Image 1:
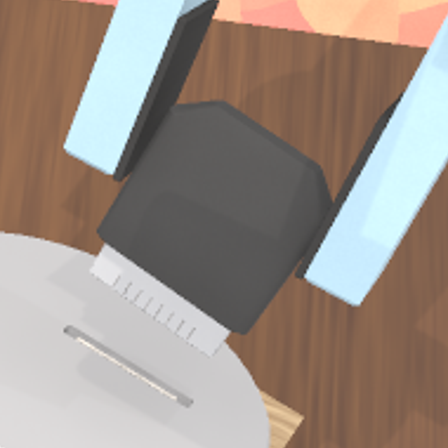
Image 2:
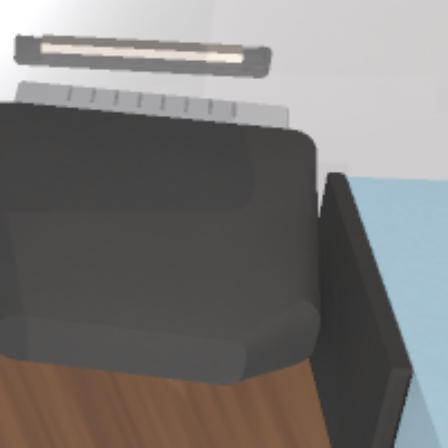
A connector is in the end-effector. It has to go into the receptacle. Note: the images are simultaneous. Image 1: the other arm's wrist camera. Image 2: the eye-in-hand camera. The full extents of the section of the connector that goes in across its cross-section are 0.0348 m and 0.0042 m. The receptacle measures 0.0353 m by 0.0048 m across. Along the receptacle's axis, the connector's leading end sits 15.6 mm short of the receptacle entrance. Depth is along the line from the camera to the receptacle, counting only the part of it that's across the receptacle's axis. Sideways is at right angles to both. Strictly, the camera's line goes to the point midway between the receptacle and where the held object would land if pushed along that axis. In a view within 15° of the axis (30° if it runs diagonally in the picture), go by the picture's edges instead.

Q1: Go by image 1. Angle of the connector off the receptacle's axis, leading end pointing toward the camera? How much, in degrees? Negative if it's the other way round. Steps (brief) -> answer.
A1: If it were straight, the connector would be seen about 62° from end-on
It's seen about 66° from end-on
Its back end leans 66 - 62 = 4° away from the camera, so its leading end points toward the camera
Answer: 4
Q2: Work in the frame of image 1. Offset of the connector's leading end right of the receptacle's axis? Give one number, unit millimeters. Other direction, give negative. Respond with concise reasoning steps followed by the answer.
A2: Leading end at (151, 312), receptacle at (127, 365)
Gap along the axis ≈ 15.6 mm
Pushed straight in, it lands at (123, 364)
Its miss has a component of 4.3 px left
Scale that way ≈ 4.21 px/mm
Offset = 4.3 / 4.21 = 1.0 mm
Answer: -1.0
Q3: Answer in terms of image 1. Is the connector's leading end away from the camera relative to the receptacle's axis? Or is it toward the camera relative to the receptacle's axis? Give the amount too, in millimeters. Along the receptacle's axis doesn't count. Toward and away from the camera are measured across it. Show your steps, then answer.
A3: Image 1: leading end at (151, 312), receptacle at (127, 365)
Image 2: leading end at (150, 106), receptacle at (141, 55)
Let g be the gap along the axis, d the offset away from image 1's camera, and s the offset to the right in image 1
s ≈ -1.0 mm
In image 1 it looks 13.3 mm out along the axis: 0.87 g + 0.5 d = 13.3
In image 2 it looks 6.5 mm out along the axis: 0.45 g + 0.89 d + 0.03 s = 6.5
Solving: g = 15.6 mm, d = -0.6 mm
Answer: Toward, 0.6 mm
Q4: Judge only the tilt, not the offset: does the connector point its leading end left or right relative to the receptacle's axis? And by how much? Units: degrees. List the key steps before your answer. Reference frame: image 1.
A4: Leading end at (151, 312)
30 mm back along its center line: (222, 205)
If it were straight, that would be at (210, 201)
The difference has a component of 12.6 px right
At about 4.62 px/mm, that's 12.6 / 4.62 = 2.7 mm
Its back end leans asin(2.7 / 30) = 5° that way, so its leading end points left
Answer: Left, 5 degrees
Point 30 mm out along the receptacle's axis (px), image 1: (183, 262)
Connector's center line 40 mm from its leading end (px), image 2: (125, 303)
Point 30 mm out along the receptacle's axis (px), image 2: (144, 167)
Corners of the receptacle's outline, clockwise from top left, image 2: (15, 33), (273, 46), (268, 78), (13, 64)
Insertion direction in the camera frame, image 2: [0.10, -0.62, 0.78]
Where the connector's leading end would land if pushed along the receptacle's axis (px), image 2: (148, 52)
